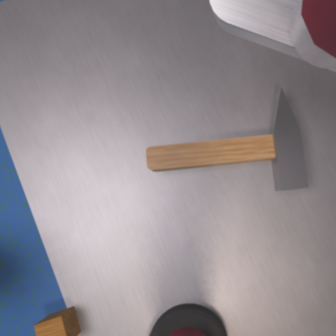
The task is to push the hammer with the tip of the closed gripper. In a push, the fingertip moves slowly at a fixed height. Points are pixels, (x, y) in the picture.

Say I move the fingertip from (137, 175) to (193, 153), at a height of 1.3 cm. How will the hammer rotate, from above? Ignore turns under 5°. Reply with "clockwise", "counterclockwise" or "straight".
clockwise
